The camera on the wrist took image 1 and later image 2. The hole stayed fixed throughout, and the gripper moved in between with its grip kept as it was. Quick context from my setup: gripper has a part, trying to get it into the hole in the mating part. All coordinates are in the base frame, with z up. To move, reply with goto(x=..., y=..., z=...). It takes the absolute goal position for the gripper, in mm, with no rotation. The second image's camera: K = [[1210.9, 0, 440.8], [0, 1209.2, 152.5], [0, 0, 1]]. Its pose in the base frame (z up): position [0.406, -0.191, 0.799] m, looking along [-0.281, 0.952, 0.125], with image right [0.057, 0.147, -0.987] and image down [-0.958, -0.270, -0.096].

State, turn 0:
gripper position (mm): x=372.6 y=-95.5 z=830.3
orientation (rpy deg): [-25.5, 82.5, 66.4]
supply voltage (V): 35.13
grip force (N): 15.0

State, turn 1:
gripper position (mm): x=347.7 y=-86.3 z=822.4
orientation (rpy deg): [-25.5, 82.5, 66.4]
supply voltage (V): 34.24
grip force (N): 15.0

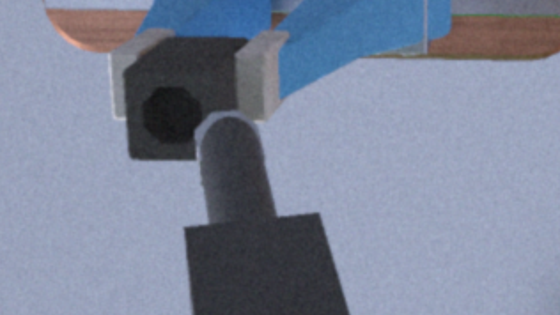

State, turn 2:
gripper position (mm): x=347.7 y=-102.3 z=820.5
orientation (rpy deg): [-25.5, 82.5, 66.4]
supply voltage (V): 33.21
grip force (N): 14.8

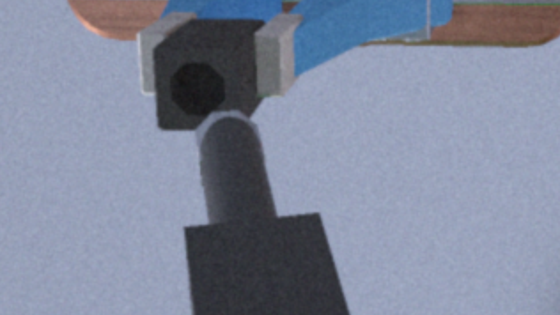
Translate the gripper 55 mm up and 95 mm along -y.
goto(x=347.7, y=-197.3, z=875.5)
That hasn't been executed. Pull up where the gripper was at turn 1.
x=347.7 y=-86.3 z=822.4
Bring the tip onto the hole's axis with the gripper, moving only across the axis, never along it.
goto(x=346.5, y=-103.5, z=830.6)
